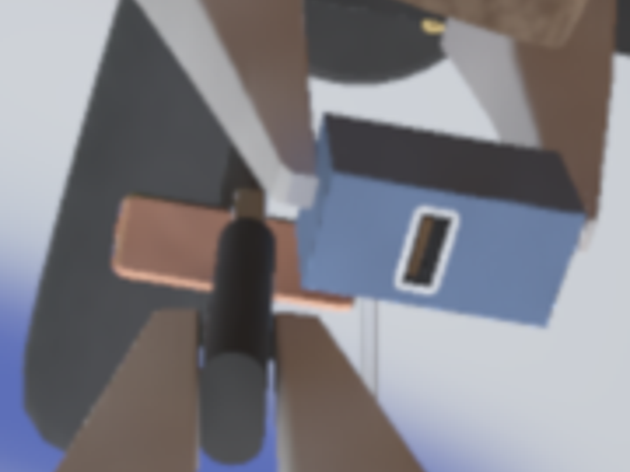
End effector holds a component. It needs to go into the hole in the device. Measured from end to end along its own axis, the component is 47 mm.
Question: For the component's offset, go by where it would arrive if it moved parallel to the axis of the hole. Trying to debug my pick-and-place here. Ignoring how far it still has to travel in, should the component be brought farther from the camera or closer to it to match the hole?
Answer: Farther
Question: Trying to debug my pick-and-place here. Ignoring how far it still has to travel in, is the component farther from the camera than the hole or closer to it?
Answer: Closer
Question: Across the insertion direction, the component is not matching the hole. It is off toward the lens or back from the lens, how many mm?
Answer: Toward the lens, 9.9 mm.
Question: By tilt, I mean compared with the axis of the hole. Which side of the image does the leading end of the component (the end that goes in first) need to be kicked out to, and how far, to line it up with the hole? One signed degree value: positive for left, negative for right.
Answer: 3.2°
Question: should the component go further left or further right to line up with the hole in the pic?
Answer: further right
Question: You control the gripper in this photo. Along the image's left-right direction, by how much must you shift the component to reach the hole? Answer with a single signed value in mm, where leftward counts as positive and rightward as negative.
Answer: -24.3 mm
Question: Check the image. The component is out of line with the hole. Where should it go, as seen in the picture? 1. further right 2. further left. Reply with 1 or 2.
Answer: 1
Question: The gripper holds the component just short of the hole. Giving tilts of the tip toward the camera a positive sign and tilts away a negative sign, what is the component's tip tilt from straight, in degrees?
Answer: -3.9°
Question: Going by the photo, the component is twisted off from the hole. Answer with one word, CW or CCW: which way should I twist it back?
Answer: CW
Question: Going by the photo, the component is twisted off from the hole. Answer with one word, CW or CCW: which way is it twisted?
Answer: CCW
